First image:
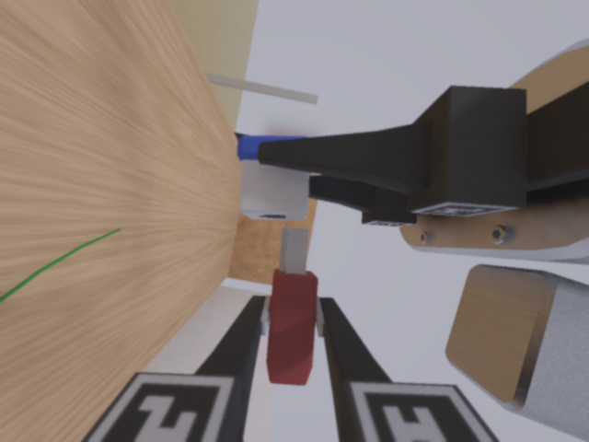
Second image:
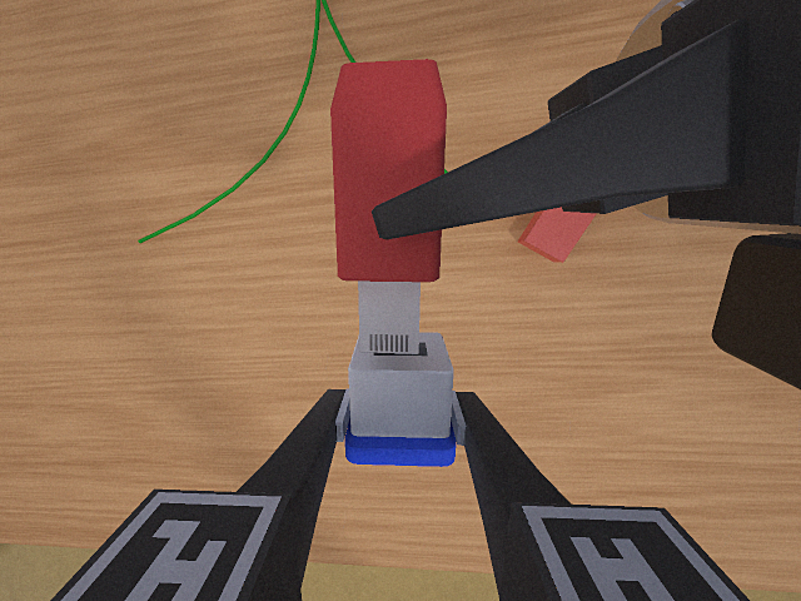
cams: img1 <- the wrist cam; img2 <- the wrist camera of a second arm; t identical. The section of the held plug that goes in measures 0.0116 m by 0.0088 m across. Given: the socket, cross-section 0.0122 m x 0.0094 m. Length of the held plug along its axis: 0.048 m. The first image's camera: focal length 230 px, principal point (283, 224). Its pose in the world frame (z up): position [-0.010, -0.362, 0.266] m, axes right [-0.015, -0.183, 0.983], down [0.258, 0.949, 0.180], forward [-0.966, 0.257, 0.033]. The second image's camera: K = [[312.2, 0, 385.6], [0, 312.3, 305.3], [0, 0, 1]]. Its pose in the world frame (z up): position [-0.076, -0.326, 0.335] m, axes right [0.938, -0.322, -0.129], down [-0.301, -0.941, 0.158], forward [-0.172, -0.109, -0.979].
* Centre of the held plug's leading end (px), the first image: (297, 229)
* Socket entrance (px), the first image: (275, 216)
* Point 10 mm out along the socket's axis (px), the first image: (274, 245)
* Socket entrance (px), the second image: (400, 348)
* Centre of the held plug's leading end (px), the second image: (390, 347)
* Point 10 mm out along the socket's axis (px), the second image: (400, 308)
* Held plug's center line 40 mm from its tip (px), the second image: (390, 132)
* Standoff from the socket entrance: 4.0 mm
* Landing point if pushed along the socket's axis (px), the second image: (390, 364)
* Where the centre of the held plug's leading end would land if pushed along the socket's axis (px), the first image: (298, 218)
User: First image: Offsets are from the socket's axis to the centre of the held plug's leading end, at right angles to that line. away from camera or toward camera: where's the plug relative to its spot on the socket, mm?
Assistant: away from camera, 1.9 mm
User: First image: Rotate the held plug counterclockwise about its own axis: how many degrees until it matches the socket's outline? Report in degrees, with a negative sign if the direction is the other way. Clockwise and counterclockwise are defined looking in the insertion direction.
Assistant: 3
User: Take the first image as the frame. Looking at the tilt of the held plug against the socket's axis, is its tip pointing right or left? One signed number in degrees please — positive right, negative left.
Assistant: 2
